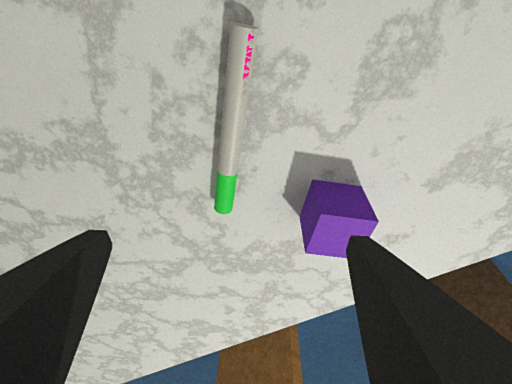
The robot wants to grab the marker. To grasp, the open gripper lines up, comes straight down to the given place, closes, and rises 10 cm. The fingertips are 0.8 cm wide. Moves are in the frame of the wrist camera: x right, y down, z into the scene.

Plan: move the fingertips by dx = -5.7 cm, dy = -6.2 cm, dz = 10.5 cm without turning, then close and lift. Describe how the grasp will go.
A finger hits the marker on the way in.

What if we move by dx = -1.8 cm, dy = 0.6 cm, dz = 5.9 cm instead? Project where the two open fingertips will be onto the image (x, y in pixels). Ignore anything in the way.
[133, 230] and [282, 234]

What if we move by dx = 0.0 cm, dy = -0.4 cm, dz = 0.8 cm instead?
[120, 224] and [341, 229]
